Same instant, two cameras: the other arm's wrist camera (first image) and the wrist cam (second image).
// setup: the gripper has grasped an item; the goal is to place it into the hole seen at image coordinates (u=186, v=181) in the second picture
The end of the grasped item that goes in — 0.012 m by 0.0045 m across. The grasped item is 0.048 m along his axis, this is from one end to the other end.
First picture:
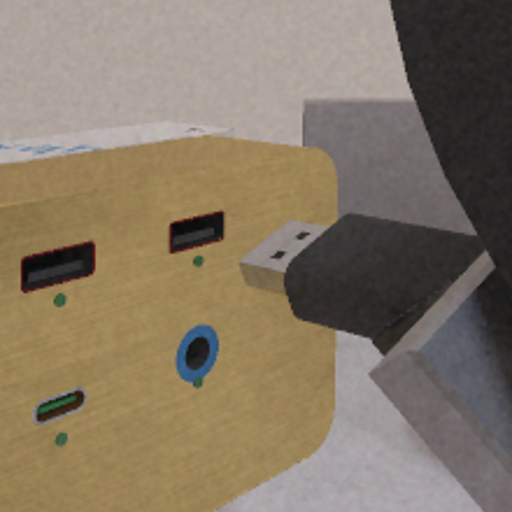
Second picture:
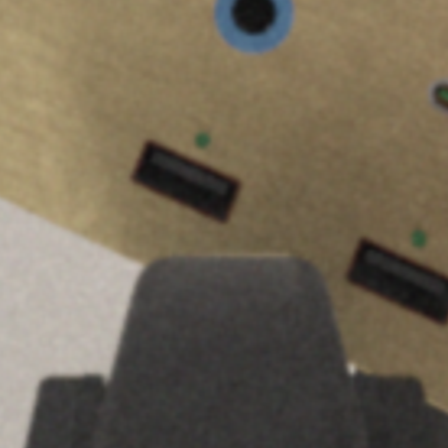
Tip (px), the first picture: [268, 251]
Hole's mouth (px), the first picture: [197, 231]
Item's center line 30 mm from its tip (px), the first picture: [421, 286]
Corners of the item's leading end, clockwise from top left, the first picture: [236, 261], [289, 218], [297, 242], [245, 286]
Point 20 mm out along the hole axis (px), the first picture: [285, 248]
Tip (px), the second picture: [230, 276]
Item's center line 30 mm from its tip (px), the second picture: [230, 395]
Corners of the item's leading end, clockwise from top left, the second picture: [170, 252], [290, 252], [290, 300], [170, 300]
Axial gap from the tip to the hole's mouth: 2.36 cm
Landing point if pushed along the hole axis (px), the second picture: [242, 223]
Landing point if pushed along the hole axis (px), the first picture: [161, 230]
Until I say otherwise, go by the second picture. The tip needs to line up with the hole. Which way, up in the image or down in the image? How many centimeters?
Up, 0.47 cm
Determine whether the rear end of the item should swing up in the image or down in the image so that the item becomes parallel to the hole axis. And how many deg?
Up, 1°
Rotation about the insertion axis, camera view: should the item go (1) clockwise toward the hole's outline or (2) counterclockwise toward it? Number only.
1
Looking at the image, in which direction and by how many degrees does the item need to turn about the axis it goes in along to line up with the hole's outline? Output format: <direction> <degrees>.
clockwise 23
